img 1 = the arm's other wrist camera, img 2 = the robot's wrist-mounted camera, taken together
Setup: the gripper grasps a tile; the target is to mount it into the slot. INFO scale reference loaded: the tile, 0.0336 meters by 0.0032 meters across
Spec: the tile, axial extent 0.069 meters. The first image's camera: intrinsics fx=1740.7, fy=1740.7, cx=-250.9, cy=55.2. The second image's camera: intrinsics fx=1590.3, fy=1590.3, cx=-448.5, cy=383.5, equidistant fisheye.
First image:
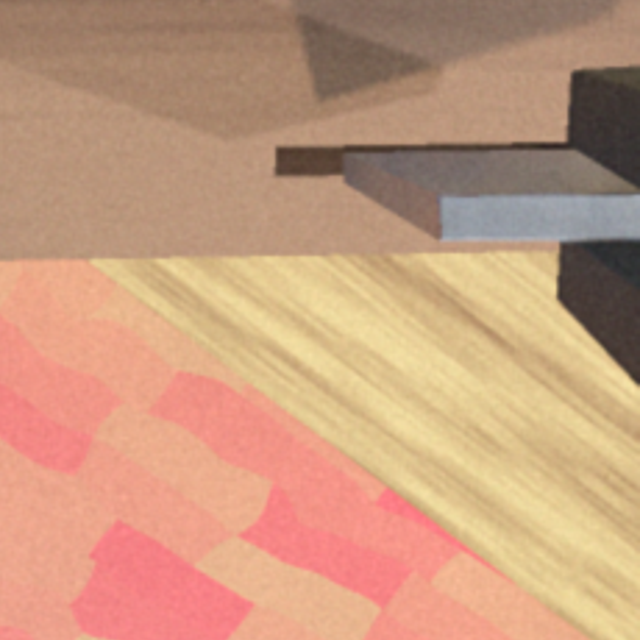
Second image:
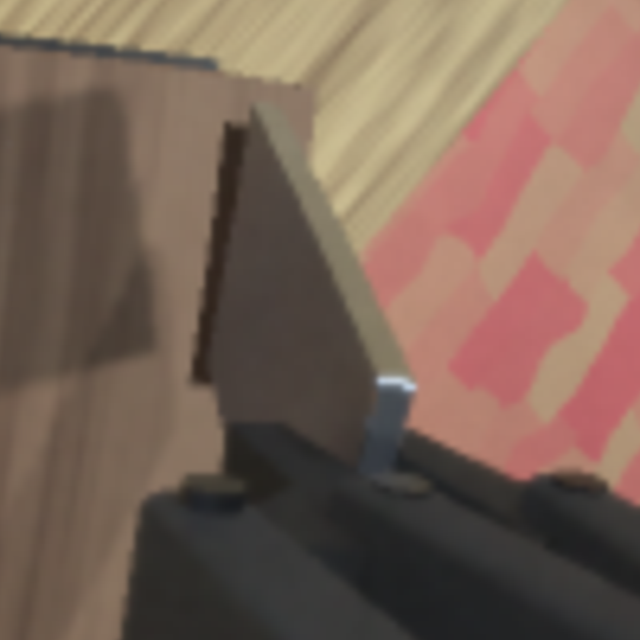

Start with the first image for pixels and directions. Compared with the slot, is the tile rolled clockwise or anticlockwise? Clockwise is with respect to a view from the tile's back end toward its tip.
anticlockwise
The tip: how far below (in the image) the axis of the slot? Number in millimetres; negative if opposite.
-2.9
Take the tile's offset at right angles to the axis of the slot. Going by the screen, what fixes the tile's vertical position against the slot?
Bring it lower
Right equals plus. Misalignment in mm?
4.2 mm
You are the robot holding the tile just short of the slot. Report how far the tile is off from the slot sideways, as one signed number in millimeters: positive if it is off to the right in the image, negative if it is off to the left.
+4.2 mm
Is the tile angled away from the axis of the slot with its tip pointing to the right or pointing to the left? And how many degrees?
15° right
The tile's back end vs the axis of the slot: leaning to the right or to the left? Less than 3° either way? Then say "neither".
left
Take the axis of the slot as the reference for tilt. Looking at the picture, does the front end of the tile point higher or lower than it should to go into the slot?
lower
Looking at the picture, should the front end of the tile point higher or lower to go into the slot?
higher
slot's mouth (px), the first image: (426, 159)
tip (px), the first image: (511, 165)
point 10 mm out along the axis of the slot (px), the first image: (463, 188)
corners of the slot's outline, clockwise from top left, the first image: (276, 146), (578, 141), (574, 171), (274, 176)
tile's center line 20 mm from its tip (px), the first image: (552, 176)
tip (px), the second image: (242, 237)
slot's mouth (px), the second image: (219, 257)
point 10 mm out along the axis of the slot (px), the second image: (253, 272)
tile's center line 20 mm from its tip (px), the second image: (267, 308)
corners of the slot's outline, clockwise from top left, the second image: (223, 122), (248, 125), (212, 388), (188, 387)
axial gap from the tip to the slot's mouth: 11.4 mm
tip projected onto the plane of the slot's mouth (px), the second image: (204, 222)
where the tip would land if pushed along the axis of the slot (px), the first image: (466, 134)
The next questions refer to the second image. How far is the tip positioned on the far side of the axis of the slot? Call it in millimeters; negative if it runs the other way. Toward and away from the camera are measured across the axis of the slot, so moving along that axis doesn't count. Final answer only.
-3.8
